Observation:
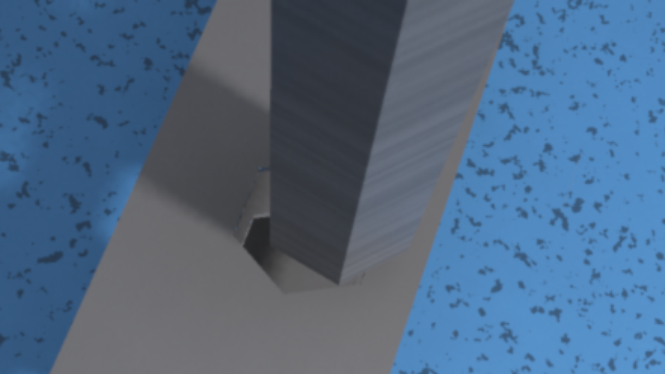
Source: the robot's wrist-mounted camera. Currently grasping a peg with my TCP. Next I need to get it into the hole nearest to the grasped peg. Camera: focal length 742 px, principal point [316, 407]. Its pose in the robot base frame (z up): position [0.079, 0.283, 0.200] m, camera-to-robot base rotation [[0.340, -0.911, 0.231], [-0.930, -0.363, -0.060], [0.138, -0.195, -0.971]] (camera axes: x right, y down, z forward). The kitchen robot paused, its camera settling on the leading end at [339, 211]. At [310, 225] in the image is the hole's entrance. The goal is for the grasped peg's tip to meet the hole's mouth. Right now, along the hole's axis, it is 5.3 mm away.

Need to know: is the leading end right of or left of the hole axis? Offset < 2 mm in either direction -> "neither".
right

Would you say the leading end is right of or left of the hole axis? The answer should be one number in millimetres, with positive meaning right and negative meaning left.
5

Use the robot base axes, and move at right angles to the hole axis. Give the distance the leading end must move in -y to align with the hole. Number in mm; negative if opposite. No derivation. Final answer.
-5

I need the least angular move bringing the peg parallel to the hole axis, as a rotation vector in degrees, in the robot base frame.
[5, 0, 0]

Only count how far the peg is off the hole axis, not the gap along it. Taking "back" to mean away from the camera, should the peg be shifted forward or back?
forward

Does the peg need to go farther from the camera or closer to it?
Closer to the camera, by 3 mm.

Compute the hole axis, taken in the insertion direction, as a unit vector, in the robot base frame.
[0.00, 0.00, -1.00]

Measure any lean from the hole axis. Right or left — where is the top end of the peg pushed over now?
It is pushed over to the left.

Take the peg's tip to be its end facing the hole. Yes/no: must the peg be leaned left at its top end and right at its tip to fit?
no

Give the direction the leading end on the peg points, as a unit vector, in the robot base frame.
[0.01, -0.08, -1.00]

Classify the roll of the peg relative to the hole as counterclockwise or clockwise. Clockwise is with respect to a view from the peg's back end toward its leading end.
counterclockwise

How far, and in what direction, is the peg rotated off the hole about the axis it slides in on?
18 degrees counterclockwise
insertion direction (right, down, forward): [-0.14, 0.19, 0.97]
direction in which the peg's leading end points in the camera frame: [-0.06, 0.22, 0.97]
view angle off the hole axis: 26°
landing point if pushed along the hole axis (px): [335, 222]
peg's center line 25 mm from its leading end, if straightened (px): [361, 151]
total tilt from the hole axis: 5°
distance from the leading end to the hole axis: 6 mm
